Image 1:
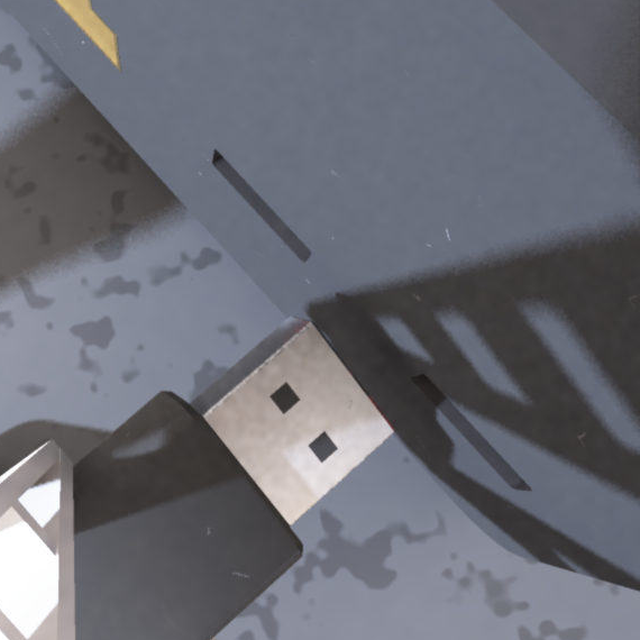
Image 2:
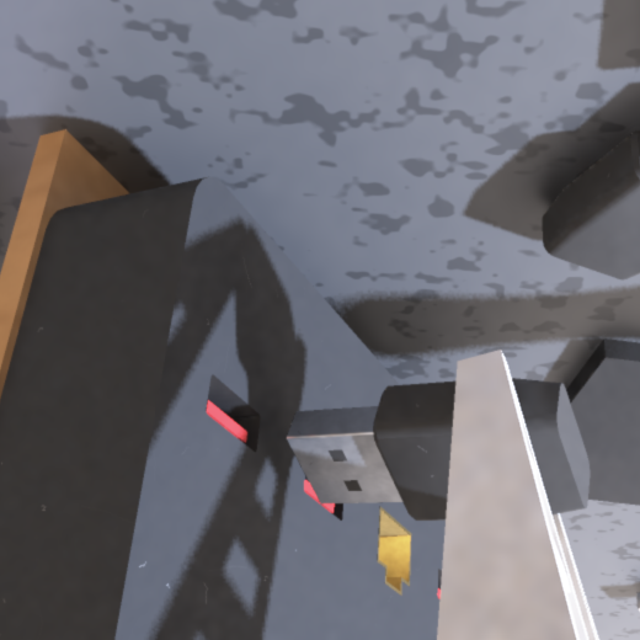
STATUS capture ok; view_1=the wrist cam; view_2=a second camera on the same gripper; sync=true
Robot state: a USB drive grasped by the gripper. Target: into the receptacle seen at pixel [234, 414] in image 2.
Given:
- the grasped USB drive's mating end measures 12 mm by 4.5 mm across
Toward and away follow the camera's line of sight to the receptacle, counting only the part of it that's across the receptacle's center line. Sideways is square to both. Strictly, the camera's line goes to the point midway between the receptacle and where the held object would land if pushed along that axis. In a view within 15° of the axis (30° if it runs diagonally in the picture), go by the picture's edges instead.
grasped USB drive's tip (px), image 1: (343, 371)
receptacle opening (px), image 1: (469, 432)
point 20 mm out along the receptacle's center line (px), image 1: (290, 593)
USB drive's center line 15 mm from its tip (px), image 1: (208, 491)
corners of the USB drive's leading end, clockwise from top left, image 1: (291, 313), (313, 320), (397, 431), (371, 419)
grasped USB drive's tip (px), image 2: (307, 458)
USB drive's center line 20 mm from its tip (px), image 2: (463, 451)
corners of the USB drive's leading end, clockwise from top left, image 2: (295, 410), (328, 476), (319, 505), (284, 438)
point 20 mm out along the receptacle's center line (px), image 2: (392, 396)
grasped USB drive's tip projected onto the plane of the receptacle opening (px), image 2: (273, 461)
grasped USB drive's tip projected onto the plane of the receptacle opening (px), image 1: (385, 334)
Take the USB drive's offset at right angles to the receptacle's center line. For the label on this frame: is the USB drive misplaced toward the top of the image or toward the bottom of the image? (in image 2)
Bottom
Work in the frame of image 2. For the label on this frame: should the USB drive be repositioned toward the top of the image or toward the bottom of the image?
Top
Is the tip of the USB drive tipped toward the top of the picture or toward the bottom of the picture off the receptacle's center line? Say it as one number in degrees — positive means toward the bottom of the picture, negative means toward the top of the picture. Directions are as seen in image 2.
-2
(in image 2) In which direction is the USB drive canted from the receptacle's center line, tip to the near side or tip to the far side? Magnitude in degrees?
1° to the far side
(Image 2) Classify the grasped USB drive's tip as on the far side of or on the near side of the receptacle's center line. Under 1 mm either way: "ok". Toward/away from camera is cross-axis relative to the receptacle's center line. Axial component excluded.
far side
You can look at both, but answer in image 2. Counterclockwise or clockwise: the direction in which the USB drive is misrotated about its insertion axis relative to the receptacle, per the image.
clockwise
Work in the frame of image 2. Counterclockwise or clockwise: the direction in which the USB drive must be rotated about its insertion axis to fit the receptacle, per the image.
counterclockwise
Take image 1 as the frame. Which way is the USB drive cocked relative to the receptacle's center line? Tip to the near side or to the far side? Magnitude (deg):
3° to the far side
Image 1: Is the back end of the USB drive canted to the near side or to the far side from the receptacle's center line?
near side
